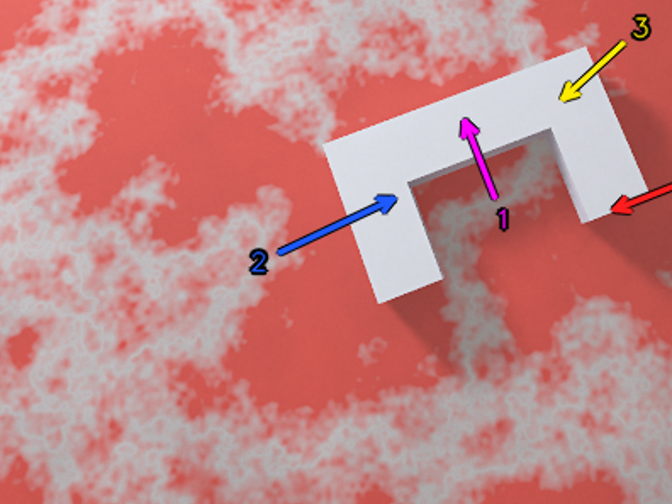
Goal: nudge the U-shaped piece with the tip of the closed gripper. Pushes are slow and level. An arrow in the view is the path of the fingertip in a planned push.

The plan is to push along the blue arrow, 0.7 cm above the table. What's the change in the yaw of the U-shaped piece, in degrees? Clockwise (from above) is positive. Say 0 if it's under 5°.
0
